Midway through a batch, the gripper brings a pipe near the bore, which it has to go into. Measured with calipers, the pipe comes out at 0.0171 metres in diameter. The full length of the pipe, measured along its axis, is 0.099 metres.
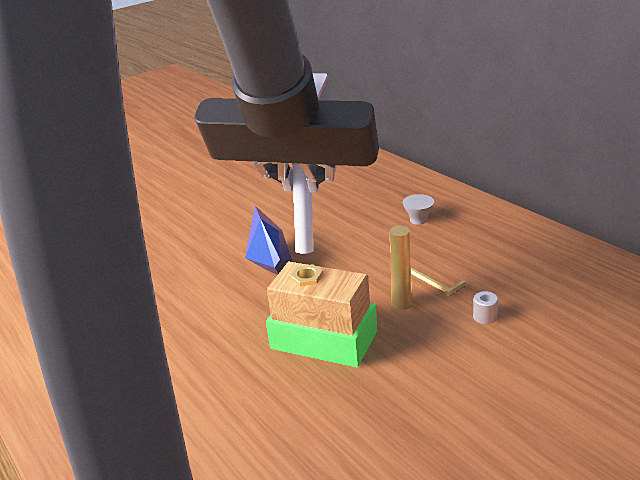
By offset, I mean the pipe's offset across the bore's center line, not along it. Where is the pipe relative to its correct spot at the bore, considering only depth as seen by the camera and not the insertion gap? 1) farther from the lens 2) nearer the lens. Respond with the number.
1
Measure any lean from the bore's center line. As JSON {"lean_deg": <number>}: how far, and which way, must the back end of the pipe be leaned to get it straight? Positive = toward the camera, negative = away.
{"lean_deg": 15}
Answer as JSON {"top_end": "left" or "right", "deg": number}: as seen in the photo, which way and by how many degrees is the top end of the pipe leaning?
{"top_end": "right", "deg": 5}
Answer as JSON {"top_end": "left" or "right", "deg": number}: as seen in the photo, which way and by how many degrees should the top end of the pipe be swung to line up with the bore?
{"top_end": "left", "deg": 5}
